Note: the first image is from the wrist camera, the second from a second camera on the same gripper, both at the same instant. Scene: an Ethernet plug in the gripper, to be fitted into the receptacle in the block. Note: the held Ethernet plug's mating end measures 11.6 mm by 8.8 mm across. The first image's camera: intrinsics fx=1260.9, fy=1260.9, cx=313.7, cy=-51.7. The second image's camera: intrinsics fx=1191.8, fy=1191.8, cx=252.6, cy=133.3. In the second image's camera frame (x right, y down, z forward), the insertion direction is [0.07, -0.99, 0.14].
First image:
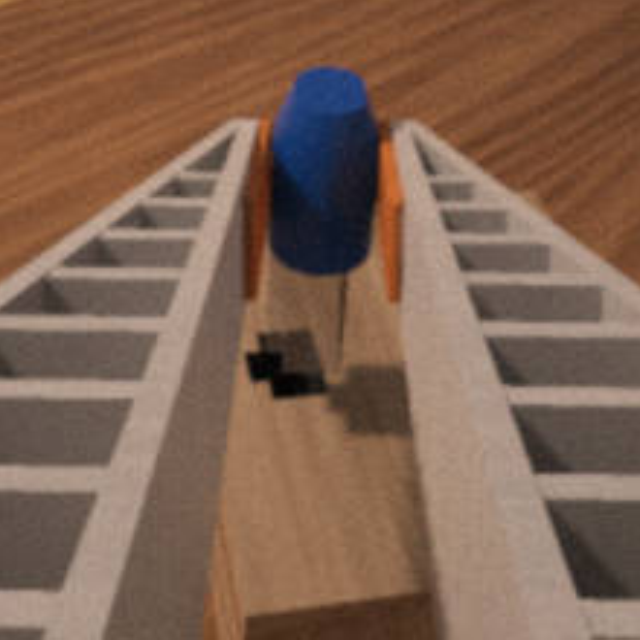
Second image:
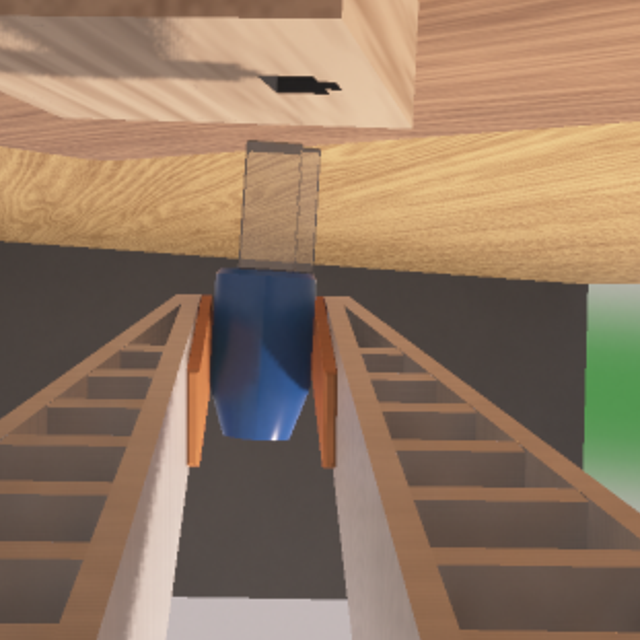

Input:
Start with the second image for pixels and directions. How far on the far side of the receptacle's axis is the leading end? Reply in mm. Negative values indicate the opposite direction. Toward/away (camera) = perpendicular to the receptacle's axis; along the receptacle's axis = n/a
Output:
-6.6
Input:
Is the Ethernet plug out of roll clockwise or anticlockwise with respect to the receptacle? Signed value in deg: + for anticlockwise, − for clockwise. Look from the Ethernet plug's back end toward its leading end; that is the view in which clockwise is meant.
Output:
-12.7
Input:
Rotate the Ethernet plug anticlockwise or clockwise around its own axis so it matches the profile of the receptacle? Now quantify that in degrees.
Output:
12.7° anticlockwise
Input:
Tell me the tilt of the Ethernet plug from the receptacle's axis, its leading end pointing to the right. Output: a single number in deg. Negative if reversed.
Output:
0.0
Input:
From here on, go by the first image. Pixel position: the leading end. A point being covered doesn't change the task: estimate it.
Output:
(311, 341)
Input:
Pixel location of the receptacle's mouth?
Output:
(292, 363)
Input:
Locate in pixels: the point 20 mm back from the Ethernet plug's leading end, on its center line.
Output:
(322, 198)
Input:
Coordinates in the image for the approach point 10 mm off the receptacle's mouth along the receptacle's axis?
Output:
(296, 298)
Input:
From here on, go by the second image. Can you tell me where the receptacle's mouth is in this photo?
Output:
(294, 85)
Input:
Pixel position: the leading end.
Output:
(274, 147)
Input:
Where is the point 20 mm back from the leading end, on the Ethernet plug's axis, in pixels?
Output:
(263, 314)
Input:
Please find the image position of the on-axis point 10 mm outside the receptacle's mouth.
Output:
(289, 163)
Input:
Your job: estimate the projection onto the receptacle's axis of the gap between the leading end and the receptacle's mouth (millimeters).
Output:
9.0
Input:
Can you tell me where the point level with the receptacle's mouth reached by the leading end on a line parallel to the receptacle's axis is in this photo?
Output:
(279, 74)
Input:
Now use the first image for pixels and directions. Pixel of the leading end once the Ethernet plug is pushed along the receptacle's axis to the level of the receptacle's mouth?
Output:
(307, 401)
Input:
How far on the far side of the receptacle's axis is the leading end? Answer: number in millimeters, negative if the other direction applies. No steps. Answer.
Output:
-6.5
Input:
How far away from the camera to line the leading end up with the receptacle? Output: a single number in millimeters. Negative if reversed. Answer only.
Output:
6.5
